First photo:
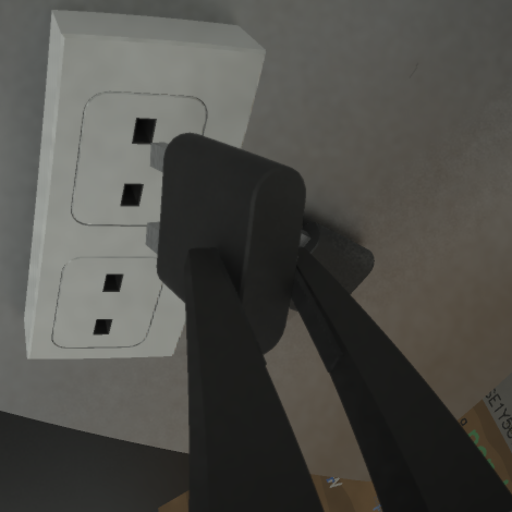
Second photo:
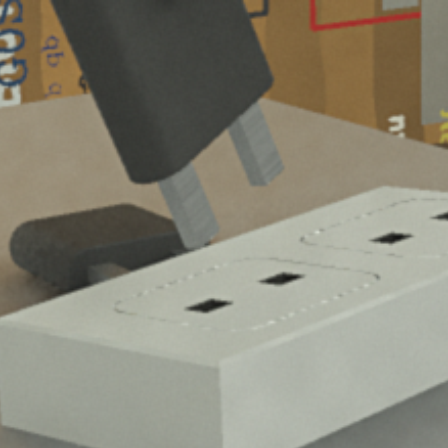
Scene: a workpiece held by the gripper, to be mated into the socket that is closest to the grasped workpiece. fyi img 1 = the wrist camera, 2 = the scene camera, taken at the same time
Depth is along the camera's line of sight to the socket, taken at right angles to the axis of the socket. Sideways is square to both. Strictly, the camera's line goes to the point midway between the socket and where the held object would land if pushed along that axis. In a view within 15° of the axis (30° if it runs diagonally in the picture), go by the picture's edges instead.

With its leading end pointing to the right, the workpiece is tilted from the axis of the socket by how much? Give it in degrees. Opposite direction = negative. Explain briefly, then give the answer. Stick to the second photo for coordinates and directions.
Leading end at (236, 209)
30 mm back along its center line: (178, 70)
If it were straight, that would be at (230, 50)
The difference has a component of 52.2 px to the left
At about 5.41 px/mm, that's 52.2 / 5.41 = 9.6 mm
Its tail end leans asin(9.6 / 30) = 19° that way, so its leading end points to the right
So: 19

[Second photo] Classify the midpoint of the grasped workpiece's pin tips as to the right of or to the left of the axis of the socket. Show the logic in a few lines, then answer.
Leading end at (236, 209), socket at (245, 292)
Gap along the axis ≈ 16.6 mm
Pushed straight in, it lands at (239, 292)
Its miss has a component of 5.9 px to the left
Scale that way ≈ 5.14 px/mm
Offset = 5.9 / 5.14 = 1.1 mm
So: Left

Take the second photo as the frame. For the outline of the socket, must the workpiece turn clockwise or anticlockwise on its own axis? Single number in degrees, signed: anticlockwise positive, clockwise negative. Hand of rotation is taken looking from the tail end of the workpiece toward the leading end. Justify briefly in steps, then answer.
Across its leading end, its midline runs from (194, 249) to (277, 170)
Matched to the socket, that would run from (193, 249) to (278, 170)
So it's rolled about 1° anticlockwise
So: -1

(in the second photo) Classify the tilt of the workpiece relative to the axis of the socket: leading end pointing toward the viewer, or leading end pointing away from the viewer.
Away

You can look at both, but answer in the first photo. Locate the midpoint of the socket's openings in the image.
(138, 164)

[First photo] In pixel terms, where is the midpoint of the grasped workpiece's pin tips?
(154, 193)

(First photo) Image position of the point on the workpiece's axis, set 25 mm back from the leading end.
(197, 221)

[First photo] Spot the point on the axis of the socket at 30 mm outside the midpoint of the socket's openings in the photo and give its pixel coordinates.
(163, 227)

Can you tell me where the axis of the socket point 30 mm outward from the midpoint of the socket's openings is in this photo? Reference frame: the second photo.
(239, 139)

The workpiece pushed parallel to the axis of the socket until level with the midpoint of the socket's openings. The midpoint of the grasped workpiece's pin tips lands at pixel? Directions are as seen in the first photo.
(140, 161)

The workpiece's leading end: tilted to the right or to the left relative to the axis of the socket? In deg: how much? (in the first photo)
Left, 16°

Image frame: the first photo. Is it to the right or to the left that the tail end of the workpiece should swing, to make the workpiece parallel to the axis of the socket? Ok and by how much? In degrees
Left, 16°
